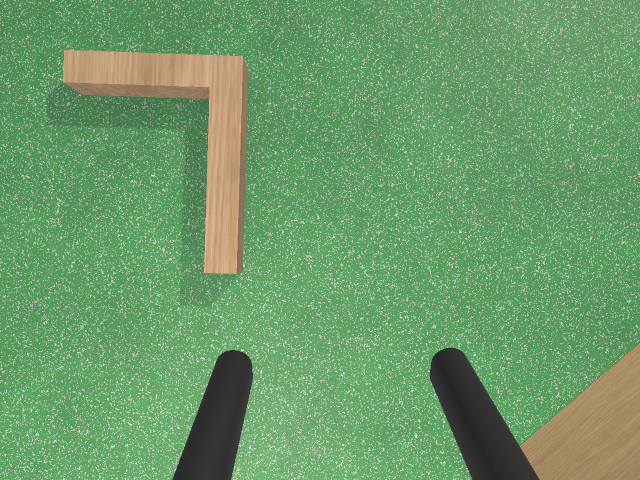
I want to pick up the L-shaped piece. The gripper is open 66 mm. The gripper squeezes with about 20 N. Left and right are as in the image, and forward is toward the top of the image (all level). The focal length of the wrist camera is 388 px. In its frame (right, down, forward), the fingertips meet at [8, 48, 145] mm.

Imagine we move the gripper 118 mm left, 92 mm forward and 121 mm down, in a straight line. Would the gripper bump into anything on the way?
No
